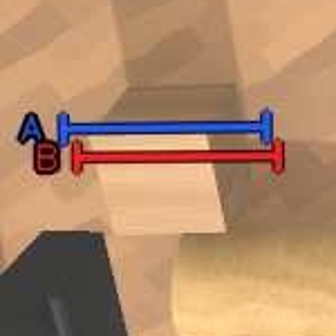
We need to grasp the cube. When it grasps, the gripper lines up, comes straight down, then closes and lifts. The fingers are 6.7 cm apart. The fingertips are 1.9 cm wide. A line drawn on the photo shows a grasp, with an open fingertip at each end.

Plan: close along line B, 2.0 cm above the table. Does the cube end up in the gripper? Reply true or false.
true
